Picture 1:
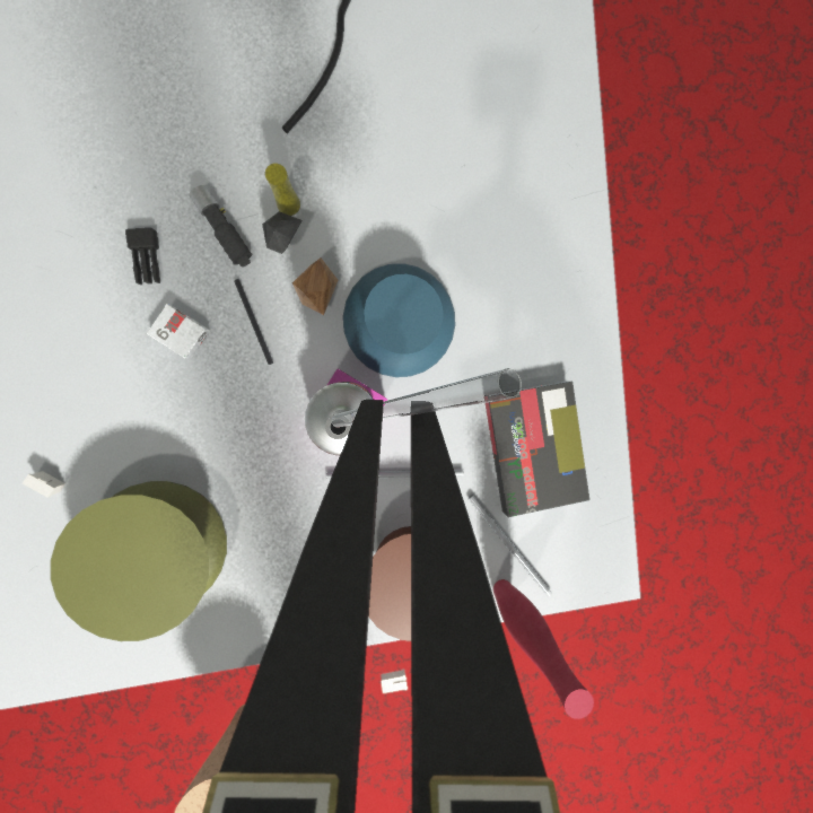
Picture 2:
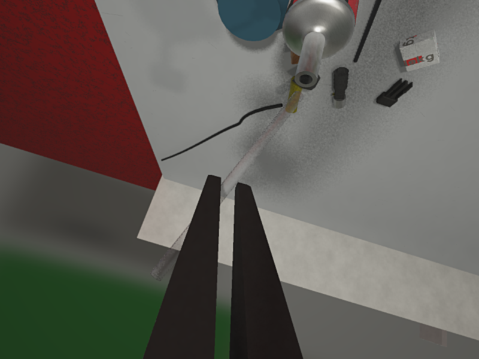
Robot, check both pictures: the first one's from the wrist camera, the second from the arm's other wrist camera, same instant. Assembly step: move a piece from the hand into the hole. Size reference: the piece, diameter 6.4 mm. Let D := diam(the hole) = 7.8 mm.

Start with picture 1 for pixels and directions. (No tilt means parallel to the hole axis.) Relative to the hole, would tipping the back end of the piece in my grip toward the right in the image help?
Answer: No

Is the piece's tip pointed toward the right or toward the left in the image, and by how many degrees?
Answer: Toward the left, 20°

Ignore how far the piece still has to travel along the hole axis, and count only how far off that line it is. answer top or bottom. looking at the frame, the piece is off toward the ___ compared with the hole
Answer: top

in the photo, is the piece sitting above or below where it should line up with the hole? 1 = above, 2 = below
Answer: 1

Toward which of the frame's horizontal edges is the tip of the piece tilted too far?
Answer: Toward the bottom edge
